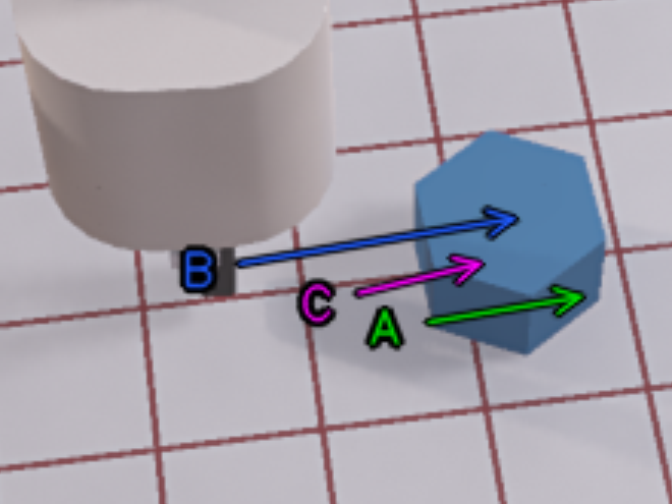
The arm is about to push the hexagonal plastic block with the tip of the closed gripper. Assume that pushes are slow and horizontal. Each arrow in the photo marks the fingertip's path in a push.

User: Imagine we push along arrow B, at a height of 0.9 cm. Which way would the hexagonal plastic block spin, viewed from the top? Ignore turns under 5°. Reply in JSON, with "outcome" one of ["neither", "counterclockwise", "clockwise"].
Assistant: {"outcome": "clockwise"}
